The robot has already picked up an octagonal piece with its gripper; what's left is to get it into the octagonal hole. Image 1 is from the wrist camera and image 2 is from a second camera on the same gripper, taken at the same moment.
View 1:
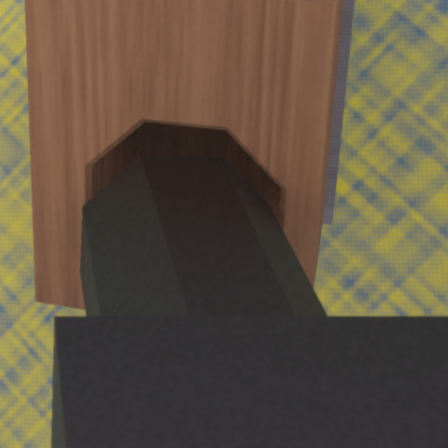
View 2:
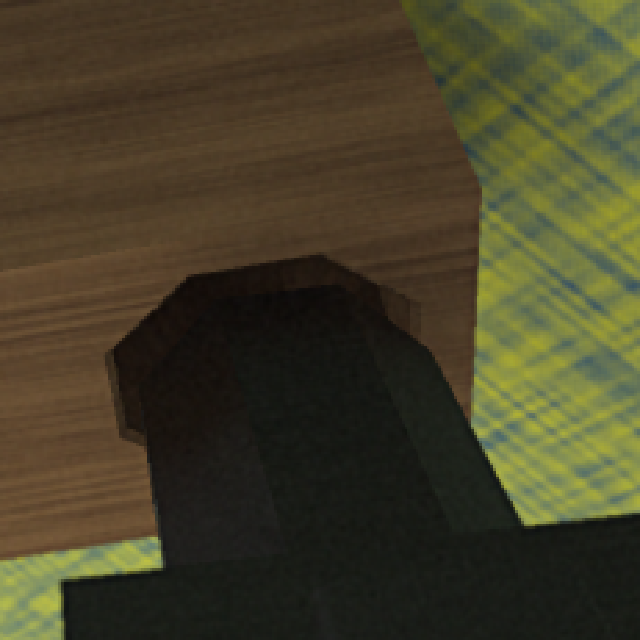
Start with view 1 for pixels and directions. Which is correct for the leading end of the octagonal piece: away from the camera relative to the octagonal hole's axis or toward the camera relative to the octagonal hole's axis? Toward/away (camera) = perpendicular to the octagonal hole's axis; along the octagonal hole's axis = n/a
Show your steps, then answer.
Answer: View 1: tip at x=173, y=239, octagonal hole at x=181, y=213
View 2: tip at x=287, y=420, octagonal hole at x=265, y=372
Let g be the gap along the axis, d the offset away from view 1's camera, and s the offset to the right in view 1
s ≈ 0.4 mm
In view 1 it looks 4.9 mm out along the axis: 0.51 g + 0.86 d = 4.9
In view 2 it looks 5.9 mm out along the axis: 0.76 g + 0.25 d - 0.6 s = 5.9
Solving: g = 7.7 mm, d = 1.1 mm
Final answer: away
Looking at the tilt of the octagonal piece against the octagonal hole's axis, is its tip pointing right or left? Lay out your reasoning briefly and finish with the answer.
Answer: Tip at x=173, y=239
50 mm back along its center line: x=234, y=429
If it were straight, that would be at x=103, y=419
The difference has a component of 125.2 px right
At about 7.62 px/mm, that's 125.2 / 7.62 = 16.4 mm
Its rear end leans asin(16.4 / 50) = 19° that way, so its tip points left
Final answer: left
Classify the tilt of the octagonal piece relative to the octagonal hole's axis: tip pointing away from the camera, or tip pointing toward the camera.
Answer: away
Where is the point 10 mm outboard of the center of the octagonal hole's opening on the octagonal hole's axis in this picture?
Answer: x=170, y=240
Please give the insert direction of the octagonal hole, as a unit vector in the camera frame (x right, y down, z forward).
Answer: [0.34, -0.38, 0.86]
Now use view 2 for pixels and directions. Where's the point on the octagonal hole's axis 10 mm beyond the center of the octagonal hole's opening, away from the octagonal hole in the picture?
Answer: x=281, y=437
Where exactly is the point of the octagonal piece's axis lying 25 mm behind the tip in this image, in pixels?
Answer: x=328, y=546
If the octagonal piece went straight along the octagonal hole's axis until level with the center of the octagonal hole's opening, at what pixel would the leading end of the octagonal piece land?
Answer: x=275, y=370
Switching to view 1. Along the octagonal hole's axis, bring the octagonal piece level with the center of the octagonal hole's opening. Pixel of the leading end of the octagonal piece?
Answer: x=181, y=219
